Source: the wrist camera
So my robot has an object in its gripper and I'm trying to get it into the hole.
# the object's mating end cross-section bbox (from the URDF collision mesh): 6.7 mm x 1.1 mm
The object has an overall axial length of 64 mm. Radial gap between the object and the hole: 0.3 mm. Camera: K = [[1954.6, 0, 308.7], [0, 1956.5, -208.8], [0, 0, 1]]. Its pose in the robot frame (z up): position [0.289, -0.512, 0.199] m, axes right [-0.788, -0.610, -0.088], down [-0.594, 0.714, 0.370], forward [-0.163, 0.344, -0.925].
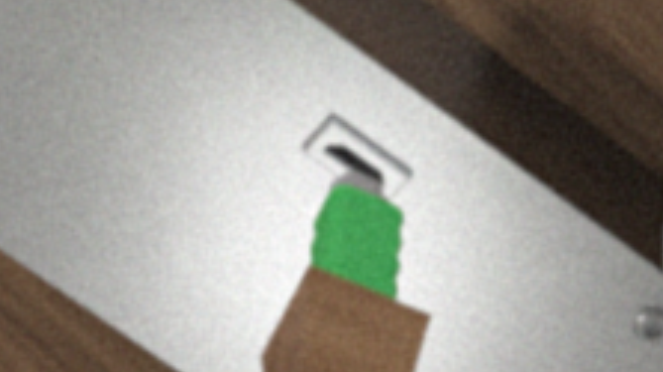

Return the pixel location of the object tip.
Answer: (363, 178)

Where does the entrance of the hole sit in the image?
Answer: (356, 165)

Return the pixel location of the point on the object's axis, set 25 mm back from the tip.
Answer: (345, 335)

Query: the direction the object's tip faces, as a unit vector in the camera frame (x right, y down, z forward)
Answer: [0.09, -0.38, 0.92]

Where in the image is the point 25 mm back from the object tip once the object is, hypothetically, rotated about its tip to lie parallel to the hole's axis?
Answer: (346, 333)

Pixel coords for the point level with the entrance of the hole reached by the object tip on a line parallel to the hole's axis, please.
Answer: (368, 136)

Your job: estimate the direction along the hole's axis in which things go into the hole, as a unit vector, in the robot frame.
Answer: [0.00, 0.00, -1.00]

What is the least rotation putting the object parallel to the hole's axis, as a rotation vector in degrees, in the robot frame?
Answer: [0, 0, 0]

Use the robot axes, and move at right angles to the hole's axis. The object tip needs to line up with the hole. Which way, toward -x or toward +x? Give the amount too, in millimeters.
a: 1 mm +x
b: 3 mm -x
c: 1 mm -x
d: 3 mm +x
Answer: c

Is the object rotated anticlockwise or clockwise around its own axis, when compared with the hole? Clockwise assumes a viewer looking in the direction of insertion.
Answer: Anticlockwise

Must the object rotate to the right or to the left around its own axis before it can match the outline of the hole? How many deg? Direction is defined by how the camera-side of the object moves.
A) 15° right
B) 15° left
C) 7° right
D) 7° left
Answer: A

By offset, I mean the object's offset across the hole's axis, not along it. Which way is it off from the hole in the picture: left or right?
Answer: Right

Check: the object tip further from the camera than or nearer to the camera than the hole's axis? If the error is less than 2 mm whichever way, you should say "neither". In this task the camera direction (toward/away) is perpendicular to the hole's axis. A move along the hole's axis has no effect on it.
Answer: Nearer

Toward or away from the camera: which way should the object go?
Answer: Away from the camera

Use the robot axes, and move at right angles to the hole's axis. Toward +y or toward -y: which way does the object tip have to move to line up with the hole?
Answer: +y
